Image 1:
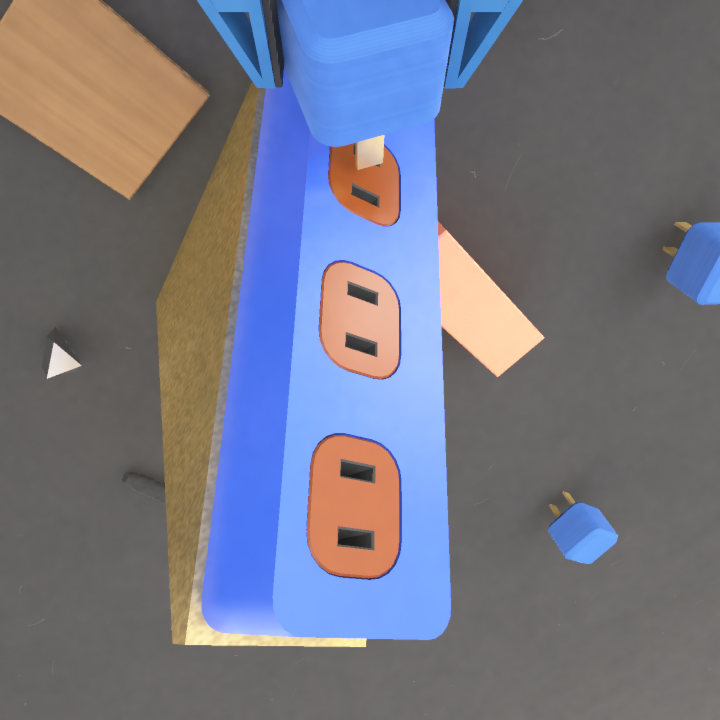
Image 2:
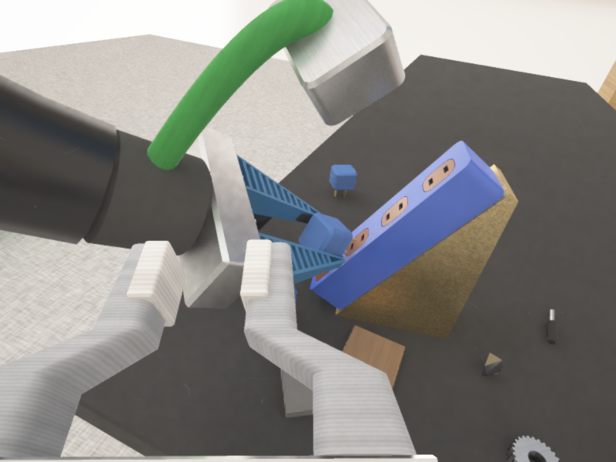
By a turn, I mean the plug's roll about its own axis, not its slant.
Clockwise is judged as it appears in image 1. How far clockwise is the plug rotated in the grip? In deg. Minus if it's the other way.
-19.3
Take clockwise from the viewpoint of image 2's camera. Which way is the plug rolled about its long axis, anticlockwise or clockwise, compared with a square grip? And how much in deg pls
19.3 deg anticlockwise
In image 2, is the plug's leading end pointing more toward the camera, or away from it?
away
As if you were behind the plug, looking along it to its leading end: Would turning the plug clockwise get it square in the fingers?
yes
